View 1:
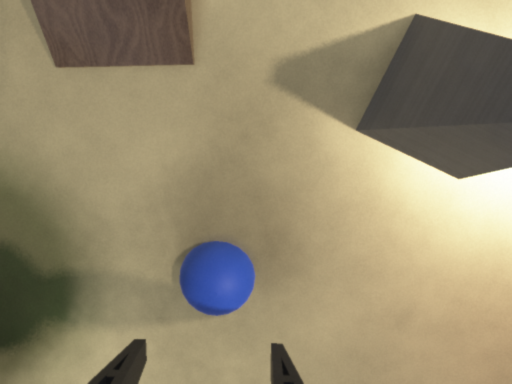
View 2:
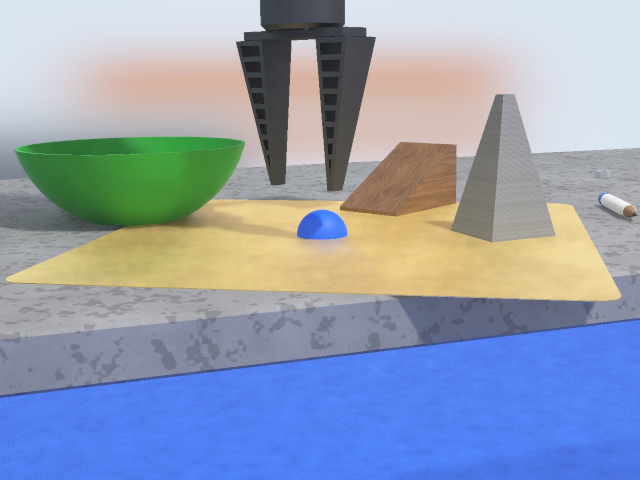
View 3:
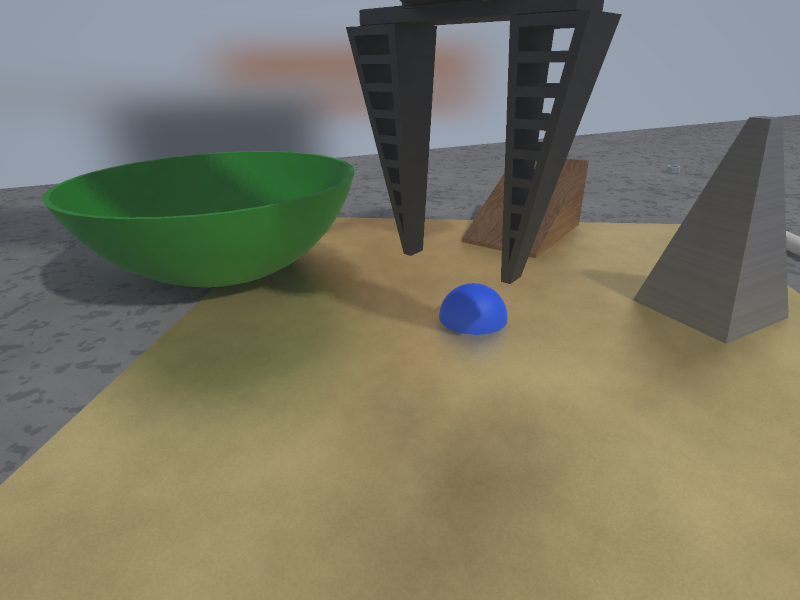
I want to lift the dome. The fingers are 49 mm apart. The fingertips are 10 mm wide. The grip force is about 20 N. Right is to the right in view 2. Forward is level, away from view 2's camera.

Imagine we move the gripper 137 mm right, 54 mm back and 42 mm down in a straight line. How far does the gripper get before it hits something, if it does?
About 127 mm
